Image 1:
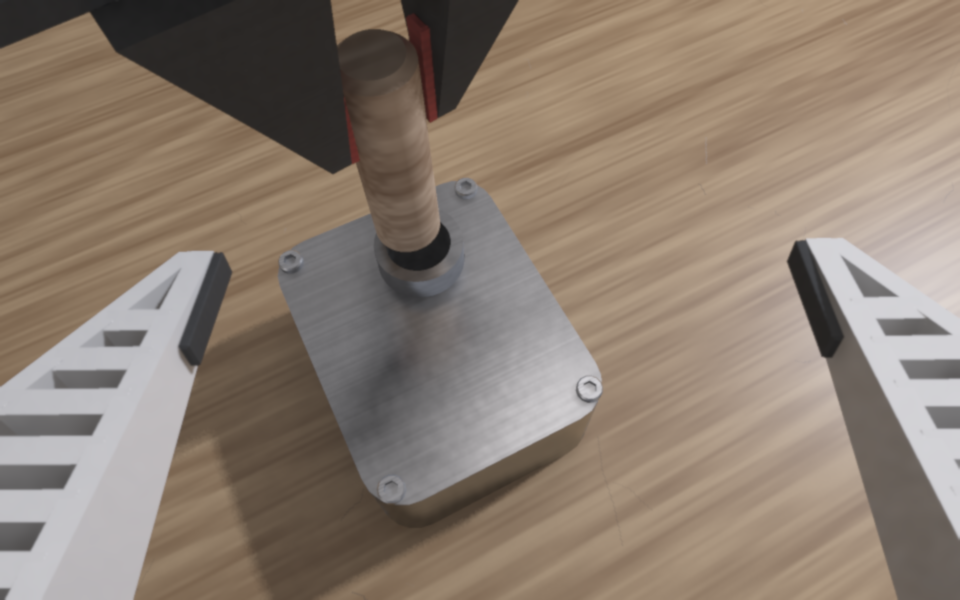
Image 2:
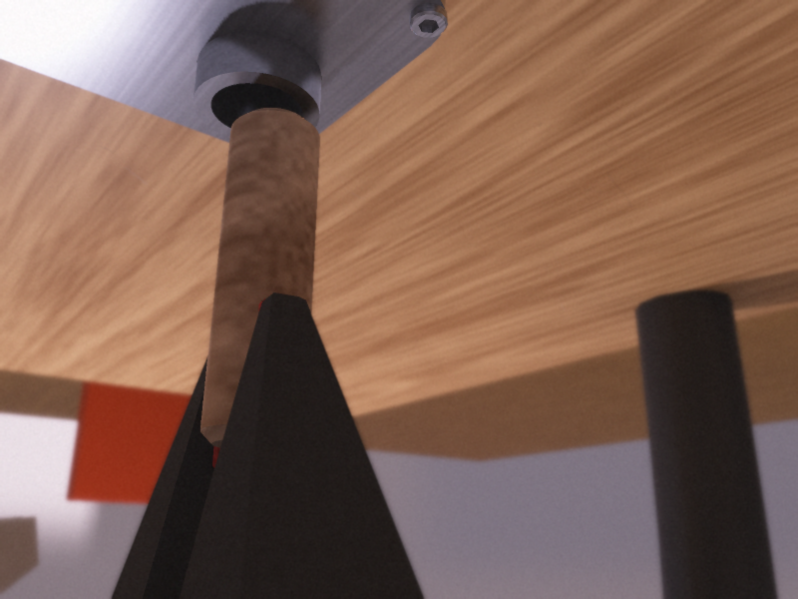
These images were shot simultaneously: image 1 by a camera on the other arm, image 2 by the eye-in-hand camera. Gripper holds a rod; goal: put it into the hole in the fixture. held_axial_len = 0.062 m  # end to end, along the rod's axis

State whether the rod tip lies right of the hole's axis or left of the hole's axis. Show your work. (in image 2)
Leading end at (276,128), hole at (257,111)
Gap along the axis ≈ 2.7 mm
Pushed straight in, it lands at (277,116)
Its miss has a component of 20.2 px right
Scale that way ≈ 5.15 px/mm
Offset = 20.2 / 5.15 = 3.9 mm
=> right

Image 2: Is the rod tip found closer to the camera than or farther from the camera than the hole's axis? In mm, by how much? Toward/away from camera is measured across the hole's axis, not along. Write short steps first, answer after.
Image 2: leading end at (276,128), hole at (257,111)
Image 1: leading end at (408,227), hole at (418,242)
Let g be the gap along the axis, d the offset away from image 2's camera, and s the offset to the right in image 2
s ≈ 3.9 mm
In image 2 it looks 2.8 mm out along the axis: 0.83 g + 0.56 d - 0.01 s = 2.8
In image 1 it looks -1.9 mm across the axis (right is positive): 0.73 d - 0.68 s = -1.9
Solving: g = 2.7 mm, d = 1.0 mm
=> farther, 1.0 mm

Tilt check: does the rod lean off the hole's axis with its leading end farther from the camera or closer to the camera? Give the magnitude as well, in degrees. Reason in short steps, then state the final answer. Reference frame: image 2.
Leading end at (276,128)
30 mm back along its center line: (266,267)
If it were straight, that would be at (267,268)
The difference has a component of 1.3 px closer to the camera
At about 2.02 px/mm, that's 1.3 / 2.02 = 0.6 mm
Its back end leans asin(0.6 / 30) = 1° that way, so its leading end points farther from the camera
=> farther, 1 degree
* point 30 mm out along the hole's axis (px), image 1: (406,174)
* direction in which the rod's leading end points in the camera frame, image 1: [0.01, 0.44, 0.90]
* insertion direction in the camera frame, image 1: [0.01, 0.46, 0.89]
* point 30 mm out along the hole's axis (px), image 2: (246,251)
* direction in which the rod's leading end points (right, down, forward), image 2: [0.00, -0.94, 0.35]
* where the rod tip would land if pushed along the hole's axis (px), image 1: (409,233)
